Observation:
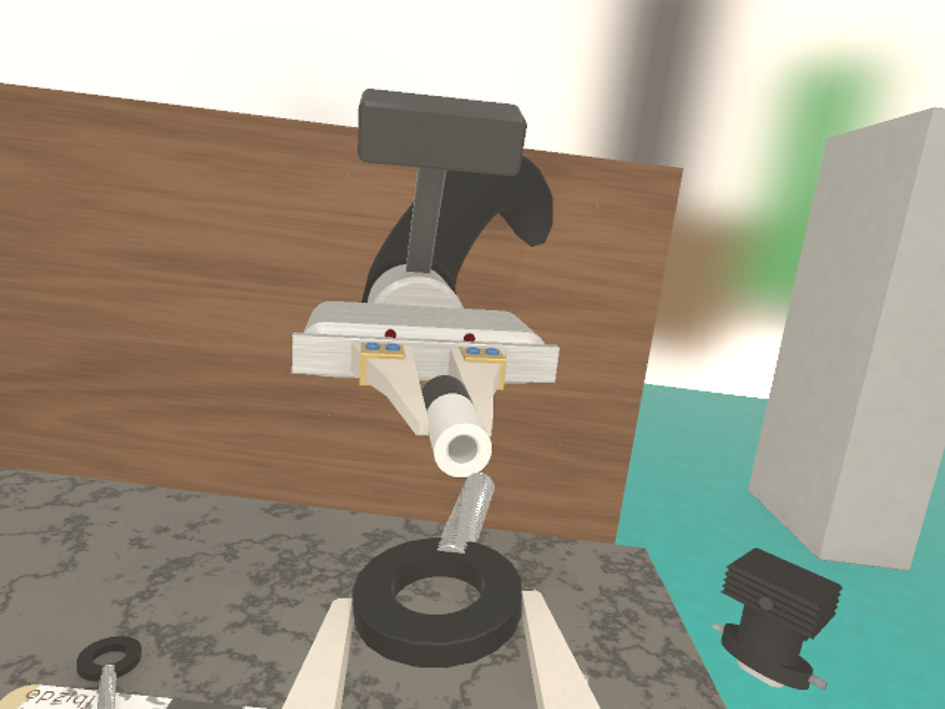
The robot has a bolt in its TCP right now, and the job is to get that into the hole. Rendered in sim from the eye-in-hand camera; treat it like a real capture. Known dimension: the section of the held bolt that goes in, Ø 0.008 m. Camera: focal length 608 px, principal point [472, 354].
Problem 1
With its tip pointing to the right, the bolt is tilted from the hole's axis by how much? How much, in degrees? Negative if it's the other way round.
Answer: +19
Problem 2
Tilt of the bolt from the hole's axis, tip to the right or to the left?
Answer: right
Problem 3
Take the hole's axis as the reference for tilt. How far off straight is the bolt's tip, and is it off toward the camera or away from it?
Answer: 7°, away from the camera
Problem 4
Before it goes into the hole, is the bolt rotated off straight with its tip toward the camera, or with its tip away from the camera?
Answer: It's rotated with its tip away from the camera.
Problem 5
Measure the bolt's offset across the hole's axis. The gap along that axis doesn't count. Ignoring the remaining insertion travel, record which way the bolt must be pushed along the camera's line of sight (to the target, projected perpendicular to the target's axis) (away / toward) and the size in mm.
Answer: Toward, 4.8 mm
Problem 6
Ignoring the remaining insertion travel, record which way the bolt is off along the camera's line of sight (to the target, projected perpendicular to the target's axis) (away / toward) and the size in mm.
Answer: Away, 4.8 mm
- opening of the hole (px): [463, 450]
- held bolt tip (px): [479, 485]
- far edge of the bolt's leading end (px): [484, 498]
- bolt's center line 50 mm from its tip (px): [431, 610]
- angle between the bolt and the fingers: 16°
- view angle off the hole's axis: 26°
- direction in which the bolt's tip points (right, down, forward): [0.19, -0.26, 0.95]
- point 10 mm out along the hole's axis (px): [468, 466]
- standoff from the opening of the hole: 12.9 mm
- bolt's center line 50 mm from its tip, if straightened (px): [528, 613]
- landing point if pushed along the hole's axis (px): [471, 464]
